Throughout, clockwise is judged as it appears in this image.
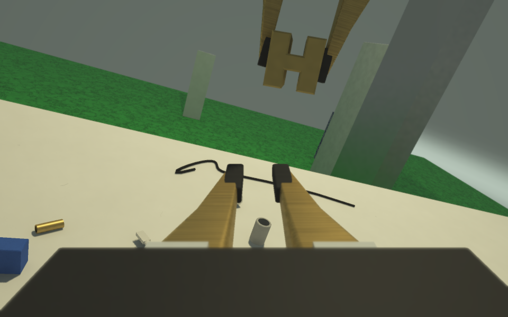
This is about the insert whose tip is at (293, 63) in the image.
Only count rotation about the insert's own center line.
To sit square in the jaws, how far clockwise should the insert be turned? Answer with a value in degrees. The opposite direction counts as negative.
6
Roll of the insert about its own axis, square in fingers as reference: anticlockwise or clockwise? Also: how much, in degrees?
6 degrees anticlockwise
